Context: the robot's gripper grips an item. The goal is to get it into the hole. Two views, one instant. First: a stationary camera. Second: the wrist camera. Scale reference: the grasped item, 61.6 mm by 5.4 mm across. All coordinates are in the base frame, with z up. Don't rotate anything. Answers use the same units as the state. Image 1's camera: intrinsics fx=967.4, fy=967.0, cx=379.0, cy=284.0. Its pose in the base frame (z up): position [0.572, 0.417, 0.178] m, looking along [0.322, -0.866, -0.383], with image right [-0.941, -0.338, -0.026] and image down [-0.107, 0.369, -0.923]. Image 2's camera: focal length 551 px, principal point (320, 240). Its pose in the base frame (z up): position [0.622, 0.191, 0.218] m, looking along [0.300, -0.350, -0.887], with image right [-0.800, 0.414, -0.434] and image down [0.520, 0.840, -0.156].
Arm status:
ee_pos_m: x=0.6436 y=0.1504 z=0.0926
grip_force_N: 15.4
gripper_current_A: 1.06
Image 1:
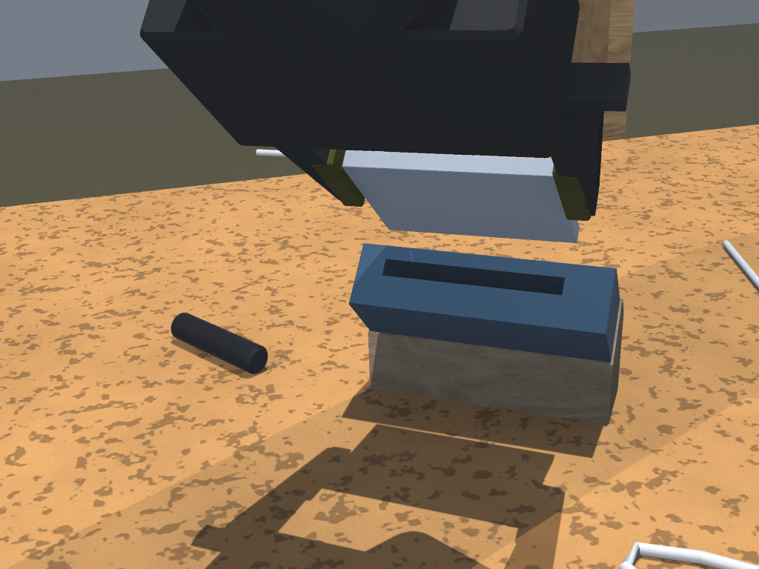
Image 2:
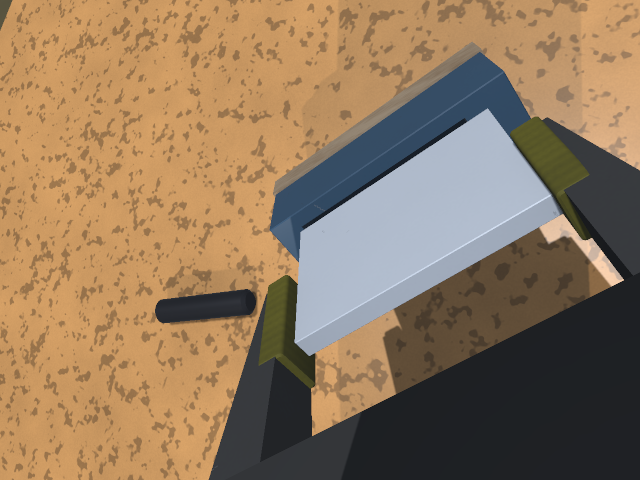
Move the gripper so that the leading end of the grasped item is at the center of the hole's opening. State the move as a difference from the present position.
x=0.0058 y=-0.0100 z=-0.0210
